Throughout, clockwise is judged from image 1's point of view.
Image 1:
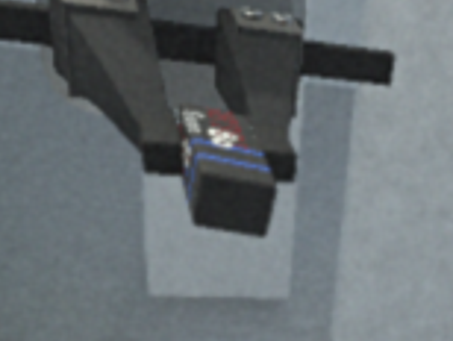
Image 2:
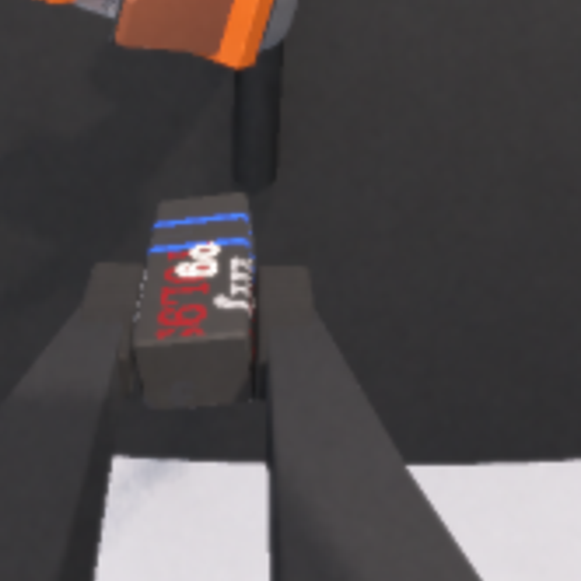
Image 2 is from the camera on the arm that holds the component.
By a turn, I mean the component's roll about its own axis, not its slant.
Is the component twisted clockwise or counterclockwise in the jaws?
Clockwise
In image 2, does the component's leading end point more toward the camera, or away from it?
Away
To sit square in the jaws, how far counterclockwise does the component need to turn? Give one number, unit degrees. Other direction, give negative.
8
